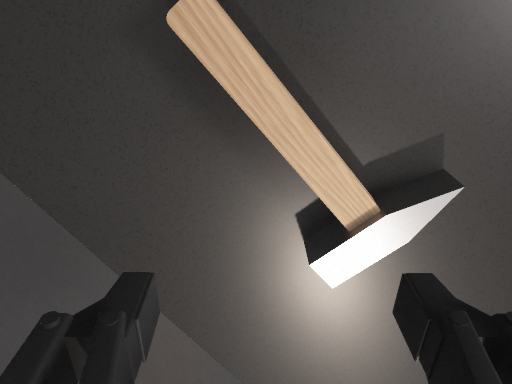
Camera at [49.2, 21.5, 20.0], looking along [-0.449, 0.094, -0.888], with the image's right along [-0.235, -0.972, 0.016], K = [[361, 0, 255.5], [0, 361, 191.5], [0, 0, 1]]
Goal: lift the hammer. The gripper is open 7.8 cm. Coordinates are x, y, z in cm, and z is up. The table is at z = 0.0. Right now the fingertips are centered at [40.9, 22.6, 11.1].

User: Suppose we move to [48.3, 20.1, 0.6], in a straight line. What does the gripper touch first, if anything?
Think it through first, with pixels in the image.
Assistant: Path of the gripper's tip: [278, 293] to [282, 19]
Height above the table: 11.1 cm to 0.6 cm
After 11.6 cm, a finger hits the hammer at [198, 58].
Answer: The hammer
